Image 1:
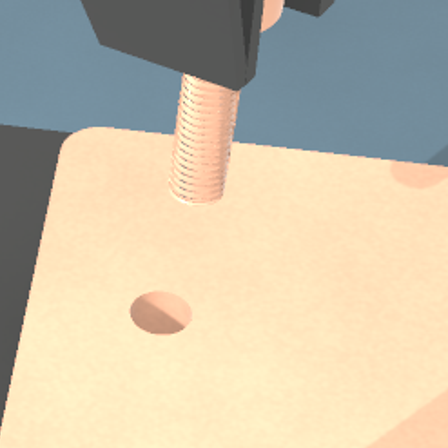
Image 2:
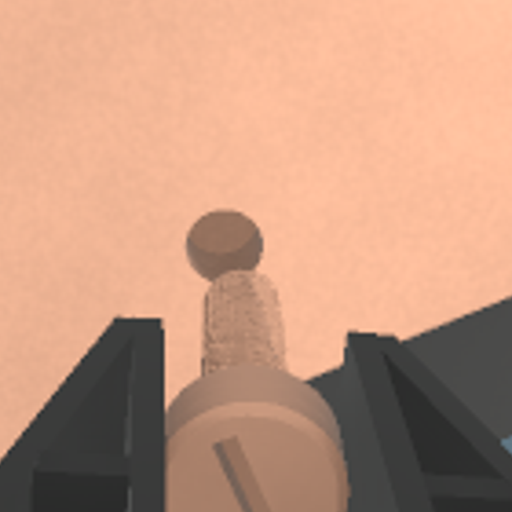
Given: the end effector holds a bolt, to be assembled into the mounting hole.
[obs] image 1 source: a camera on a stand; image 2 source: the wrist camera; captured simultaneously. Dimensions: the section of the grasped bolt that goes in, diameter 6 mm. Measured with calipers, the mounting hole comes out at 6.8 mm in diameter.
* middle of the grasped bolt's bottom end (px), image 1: [195, 189]
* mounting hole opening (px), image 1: [160, 312]
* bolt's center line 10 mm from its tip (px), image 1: [206, 116]
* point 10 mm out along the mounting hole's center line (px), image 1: [168, 248]
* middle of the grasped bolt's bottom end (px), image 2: [241, 305]
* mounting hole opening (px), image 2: [224, 246]
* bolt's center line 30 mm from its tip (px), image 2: [250, 494]
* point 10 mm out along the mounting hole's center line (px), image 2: [229, 287]
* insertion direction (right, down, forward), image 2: [-0.03, -0.25, 0.97]
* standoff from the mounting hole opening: 0.0204 m
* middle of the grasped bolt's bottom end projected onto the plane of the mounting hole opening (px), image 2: [229, 218]
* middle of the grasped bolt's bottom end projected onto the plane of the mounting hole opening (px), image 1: [179, 324]
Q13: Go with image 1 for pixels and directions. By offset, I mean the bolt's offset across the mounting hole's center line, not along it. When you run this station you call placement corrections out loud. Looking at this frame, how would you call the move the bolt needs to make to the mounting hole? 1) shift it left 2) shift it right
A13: 1
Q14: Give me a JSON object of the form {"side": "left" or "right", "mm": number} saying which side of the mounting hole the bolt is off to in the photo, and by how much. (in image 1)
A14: {"side": "right", "mm": 2.1}
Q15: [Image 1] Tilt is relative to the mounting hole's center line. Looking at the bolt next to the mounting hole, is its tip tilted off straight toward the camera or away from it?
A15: Its tip is tilted off toward the camera.
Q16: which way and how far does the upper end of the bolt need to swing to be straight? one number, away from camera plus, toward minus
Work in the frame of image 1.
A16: -2°
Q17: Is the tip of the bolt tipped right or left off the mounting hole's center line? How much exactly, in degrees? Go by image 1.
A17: left, 1 degree
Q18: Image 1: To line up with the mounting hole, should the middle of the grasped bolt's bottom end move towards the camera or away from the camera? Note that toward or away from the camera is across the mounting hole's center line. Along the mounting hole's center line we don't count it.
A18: away
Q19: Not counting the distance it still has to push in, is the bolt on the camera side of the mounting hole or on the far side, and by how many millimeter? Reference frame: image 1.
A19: On the camera side, 1.5 mm.
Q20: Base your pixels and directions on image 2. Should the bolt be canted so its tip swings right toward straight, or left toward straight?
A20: Left
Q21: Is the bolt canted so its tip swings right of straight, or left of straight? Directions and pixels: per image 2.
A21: Right
